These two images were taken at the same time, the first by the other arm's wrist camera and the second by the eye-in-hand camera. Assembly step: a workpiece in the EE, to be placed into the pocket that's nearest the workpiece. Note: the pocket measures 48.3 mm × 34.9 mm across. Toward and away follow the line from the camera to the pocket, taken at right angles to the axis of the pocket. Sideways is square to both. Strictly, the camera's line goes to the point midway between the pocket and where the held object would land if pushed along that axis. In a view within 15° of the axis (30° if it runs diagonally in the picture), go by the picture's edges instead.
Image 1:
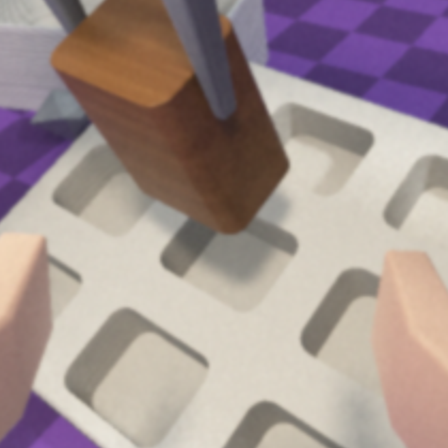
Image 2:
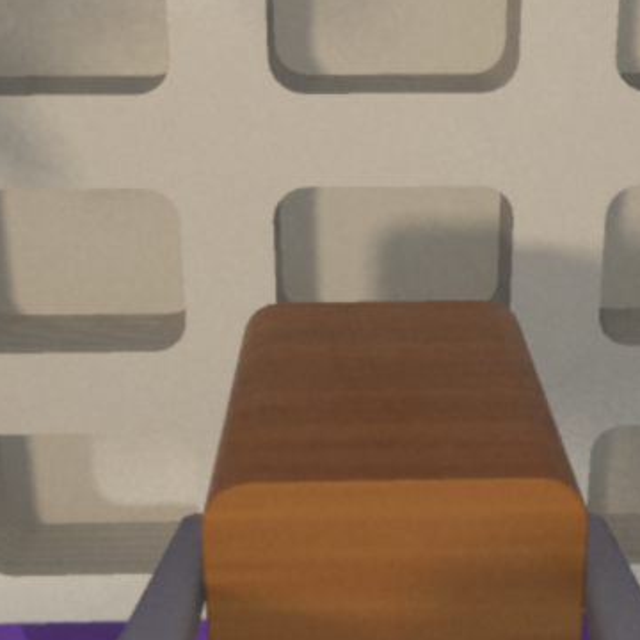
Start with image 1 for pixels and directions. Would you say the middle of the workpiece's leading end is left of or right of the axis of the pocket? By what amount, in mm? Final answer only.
9.4 mm right
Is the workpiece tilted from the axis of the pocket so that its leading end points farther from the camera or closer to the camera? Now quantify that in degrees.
0 degrees
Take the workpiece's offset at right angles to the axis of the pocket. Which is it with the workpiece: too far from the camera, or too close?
Too far from the camera, 0.9 mm.
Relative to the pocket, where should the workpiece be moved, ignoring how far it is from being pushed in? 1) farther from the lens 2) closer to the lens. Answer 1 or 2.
2
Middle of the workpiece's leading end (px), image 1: (213,174)
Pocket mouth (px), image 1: (227,251)
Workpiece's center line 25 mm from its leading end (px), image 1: (186,127)
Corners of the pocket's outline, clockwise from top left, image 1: (208,192), (305,240), (249,319), (152,261)
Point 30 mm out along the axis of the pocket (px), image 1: (199,206)
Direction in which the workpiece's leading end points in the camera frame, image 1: [0.27, 0.61, 0.75]
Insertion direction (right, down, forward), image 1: [0.27, 0.61, 0.75]
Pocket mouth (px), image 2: (393,269)
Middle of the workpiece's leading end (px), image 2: (382,392)
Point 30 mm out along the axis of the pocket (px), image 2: (399,324)
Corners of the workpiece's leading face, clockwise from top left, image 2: (242,302), (521,298), (514,476), (250,480)
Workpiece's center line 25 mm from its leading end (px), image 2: (387,460)
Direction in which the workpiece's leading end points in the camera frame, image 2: [-0.03, -0.33, 0.94]
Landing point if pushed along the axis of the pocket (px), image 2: (377,310)
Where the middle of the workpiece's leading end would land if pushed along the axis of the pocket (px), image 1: (248,236)
